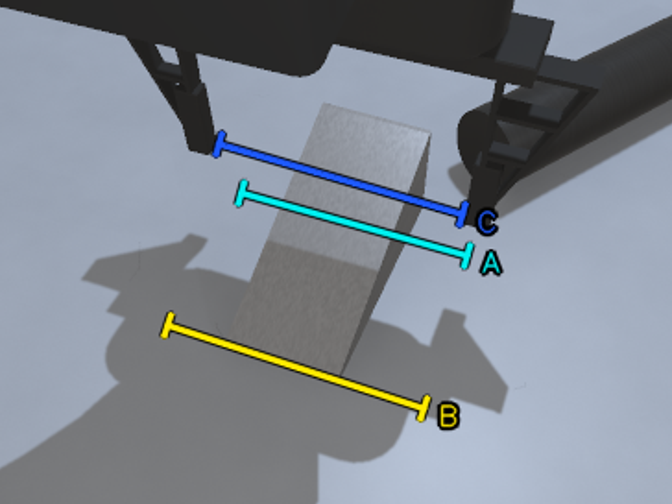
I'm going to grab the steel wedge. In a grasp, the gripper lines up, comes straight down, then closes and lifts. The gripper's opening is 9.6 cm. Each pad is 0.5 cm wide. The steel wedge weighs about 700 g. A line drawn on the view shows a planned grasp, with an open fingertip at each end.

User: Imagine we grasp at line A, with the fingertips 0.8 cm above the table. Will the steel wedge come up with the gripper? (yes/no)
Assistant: yes
